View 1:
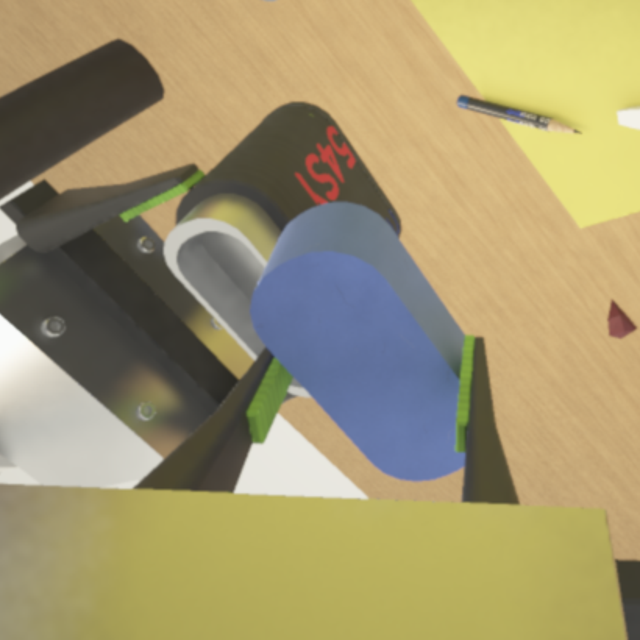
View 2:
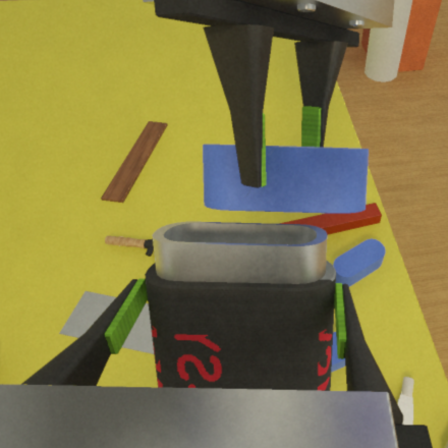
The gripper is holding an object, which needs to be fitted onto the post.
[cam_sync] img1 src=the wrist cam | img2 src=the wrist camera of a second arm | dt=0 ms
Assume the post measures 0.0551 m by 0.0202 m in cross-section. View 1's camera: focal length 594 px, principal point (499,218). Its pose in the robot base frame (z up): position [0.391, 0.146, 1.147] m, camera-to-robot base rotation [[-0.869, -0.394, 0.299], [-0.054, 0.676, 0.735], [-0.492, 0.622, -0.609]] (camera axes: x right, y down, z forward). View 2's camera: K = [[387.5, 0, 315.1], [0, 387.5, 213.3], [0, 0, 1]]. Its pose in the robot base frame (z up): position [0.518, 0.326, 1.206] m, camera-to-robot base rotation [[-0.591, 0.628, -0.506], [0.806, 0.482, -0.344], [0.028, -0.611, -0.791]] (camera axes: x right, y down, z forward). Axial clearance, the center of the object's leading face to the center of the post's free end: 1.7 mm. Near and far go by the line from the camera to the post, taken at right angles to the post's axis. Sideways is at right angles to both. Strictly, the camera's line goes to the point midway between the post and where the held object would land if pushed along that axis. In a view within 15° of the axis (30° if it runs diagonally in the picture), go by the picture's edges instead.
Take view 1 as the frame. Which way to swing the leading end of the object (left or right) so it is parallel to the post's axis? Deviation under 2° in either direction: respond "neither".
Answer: right
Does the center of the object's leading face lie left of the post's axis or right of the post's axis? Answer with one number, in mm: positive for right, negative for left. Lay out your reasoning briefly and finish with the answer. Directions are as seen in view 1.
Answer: Leading end at (384,314), post at (262,315)
Gap along the axis ≈ 1.7 mm
Pushed straight on, it lands at (385,310)
Its miss has a component of 112.8 px right
Scale that way ≈ 4.36 px/mm
Offset = 112.8 / 4.36 = 25.9 mm
Answer: +25.9
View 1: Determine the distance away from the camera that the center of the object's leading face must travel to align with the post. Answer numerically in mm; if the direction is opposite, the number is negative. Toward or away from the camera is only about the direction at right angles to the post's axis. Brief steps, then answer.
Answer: View 1: leading end at (384,314), post at (262,315)
View 2: leading end at (285,205), post at (241,233)
Let g be the gap along the axis, d the offset away from view 1's camera, and s the offset to the right in view 1
s ≈ 25.9 mm
In view 1 it looks -11.1 mm out along the axis: 0.66 g + 0.74 d - 0.1 s = -11.1
In view 2 it looks 9.7 mm out along the axis: 0.94 g - 0.31 d + 0.16 s = 9.7
Solving: g = 1.6 mm, d = -13.0 mm
Answer: +13.0
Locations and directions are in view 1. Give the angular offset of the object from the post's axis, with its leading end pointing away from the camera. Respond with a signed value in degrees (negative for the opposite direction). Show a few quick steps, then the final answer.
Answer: Leading end at (384,314)
20 mm back along its center line: (379,370)
If it were straight, that would be at (369,375)
The difference has a component of 7.1 px closer to the camera
At about 3.82 px/mm, that's 7.1 / 3.82 = 1.9 mm
Its back end leans asin(1.9 / 20) = 5° that way, so its leading end points farther from the camera
Answer: +5
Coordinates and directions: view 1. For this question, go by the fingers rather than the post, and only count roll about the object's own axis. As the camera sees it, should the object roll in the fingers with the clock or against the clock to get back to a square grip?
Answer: with the clock
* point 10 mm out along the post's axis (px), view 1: (246,343)
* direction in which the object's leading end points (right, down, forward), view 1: [-0.12, -0.42, 0.90]
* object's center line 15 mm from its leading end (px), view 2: (286,166)
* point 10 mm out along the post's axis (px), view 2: (240,203)
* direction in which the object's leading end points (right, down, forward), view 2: [-0.03, 0.98, 0.19]
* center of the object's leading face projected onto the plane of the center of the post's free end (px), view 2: (285,210)
